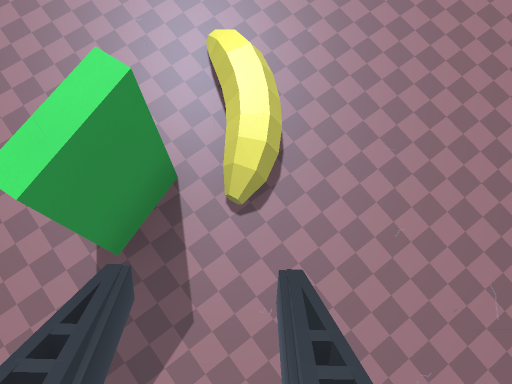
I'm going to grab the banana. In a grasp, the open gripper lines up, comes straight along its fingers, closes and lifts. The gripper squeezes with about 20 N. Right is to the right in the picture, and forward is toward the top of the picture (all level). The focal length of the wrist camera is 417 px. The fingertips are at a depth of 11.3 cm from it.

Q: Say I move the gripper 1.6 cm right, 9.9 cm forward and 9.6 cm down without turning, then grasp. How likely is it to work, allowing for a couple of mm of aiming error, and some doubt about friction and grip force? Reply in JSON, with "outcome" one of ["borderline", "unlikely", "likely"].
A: {"outcome": "likely"}

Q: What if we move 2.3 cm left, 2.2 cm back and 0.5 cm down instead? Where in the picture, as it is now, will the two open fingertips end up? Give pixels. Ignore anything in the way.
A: (41, 368) and (189, 371)

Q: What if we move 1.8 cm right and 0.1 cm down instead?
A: (200, 282) and (341, 286)
